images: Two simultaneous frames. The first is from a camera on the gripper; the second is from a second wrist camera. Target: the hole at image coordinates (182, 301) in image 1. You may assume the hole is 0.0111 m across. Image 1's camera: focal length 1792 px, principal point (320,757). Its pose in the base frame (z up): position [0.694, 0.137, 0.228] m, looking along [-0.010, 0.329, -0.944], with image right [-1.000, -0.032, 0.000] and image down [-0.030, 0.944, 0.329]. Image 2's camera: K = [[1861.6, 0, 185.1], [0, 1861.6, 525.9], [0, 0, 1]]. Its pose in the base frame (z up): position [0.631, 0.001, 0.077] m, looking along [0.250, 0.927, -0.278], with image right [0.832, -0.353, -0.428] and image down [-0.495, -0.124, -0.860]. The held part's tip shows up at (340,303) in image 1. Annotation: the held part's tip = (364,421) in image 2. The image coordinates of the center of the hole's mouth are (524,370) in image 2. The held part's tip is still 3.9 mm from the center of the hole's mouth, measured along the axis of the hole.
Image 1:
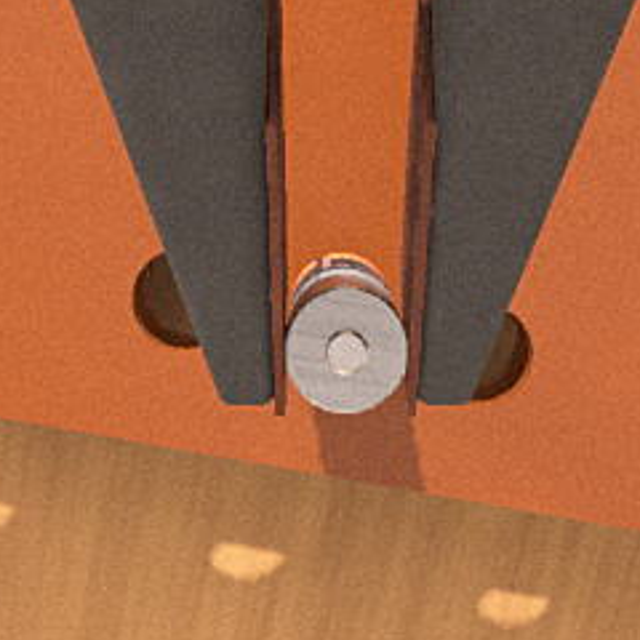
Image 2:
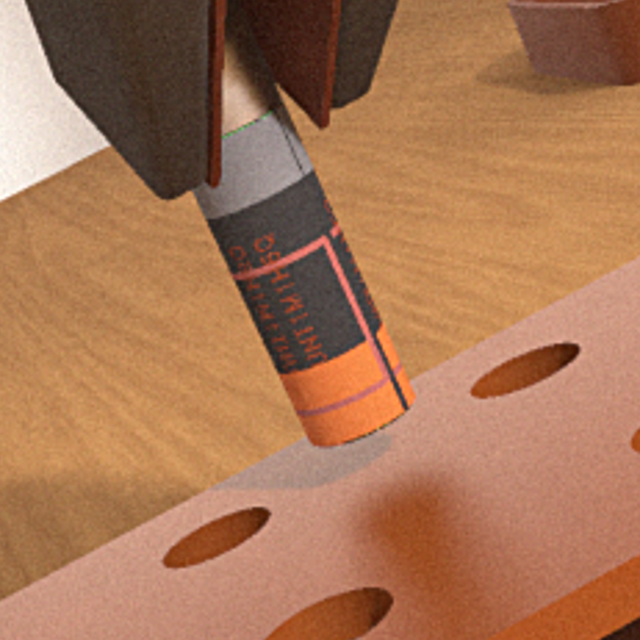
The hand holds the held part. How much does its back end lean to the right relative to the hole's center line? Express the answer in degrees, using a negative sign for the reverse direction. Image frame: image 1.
0
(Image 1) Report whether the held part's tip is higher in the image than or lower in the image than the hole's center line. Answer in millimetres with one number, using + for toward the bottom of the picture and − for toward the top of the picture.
-0.1
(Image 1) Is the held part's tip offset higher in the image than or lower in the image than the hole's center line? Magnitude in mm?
0.1 mm higher
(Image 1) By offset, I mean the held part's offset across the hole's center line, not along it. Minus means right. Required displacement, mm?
17.2 mm
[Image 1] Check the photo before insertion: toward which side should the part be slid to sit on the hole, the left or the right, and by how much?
The left, 17.2 mm
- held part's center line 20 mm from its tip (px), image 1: (343,322)
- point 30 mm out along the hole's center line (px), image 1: (159,329)
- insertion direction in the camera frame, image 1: [0.00, -0.33, 0.94]
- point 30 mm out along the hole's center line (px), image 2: (398,75)
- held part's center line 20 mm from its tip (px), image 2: (272,223)
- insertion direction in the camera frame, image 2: [0.43, 0.86, 0.28]
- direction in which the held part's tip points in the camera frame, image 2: [0.43, 0.86, 0.28]
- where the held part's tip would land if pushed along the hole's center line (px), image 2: (381,459)
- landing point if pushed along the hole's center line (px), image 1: (340,300)
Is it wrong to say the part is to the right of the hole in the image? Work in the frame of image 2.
Yes
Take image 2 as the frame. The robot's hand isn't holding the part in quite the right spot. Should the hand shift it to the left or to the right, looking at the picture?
It should shift it to the right.
